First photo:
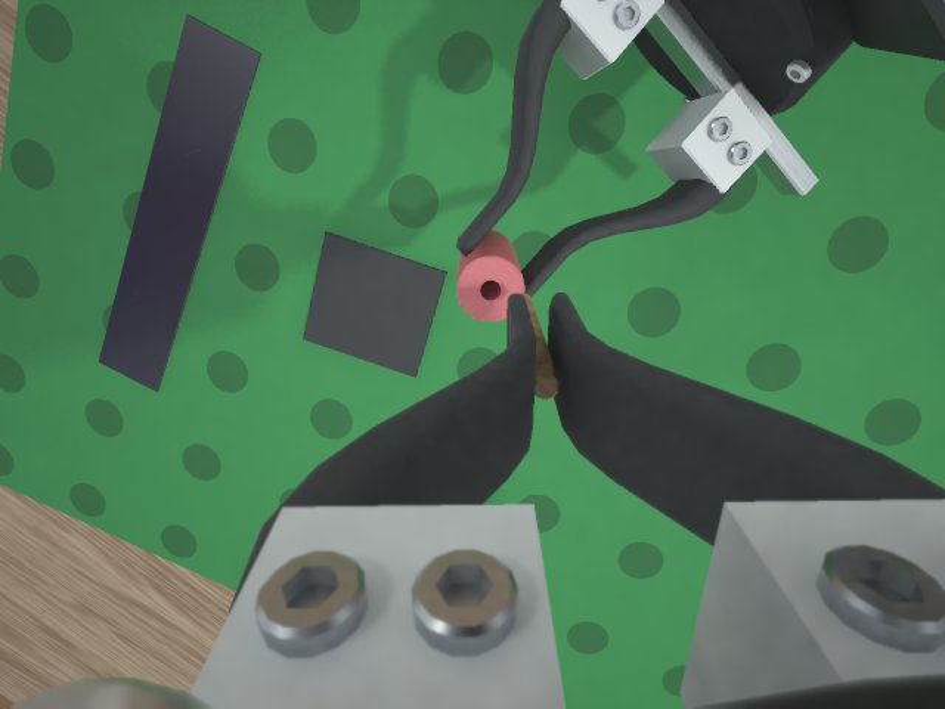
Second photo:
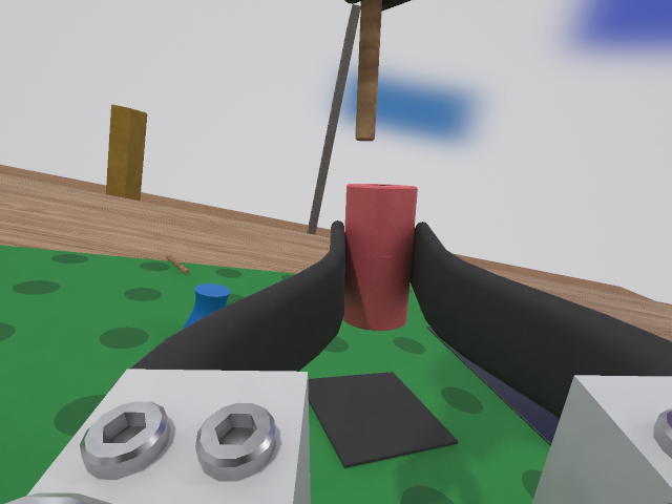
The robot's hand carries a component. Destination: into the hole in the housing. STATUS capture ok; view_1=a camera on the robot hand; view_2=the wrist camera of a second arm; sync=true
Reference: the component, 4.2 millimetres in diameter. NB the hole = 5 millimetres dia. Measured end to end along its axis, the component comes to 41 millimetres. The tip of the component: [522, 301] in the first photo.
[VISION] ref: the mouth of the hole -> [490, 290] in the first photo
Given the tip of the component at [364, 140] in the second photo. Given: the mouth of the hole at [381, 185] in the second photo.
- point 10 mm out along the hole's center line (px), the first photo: [491, 304]
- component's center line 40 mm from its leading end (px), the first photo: [545, 386]
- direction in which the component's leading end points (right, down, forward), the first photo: [0.00, -0.41, 0.91]
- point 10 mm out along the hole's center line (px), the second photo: [384, 140]
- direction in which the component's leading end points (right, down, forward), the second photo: [-0.03, 0.97, 0.22]
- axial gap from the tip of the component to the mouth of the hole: 9.4 mm
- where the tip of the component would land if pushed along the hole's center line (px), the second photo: [362, 185]
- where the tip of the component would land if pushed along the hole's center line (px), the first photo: [519, 288]
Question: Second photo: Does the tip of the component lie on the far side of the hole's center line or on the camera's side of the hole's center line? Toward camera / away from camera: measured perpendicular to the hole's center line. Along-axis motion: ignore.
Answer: camera's side
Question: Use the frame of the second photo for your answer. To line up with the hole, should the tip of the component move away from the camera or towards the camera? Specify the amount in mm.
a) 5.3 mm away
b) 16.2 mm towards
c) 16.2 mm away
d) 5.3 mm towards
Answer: a
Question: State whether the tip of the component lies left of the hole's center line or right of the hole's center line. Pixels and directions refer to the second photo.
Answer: left
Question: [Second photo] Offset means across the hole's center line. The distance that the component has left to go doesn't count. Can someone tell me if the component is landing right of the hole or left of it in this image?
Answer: It's landing left of it.
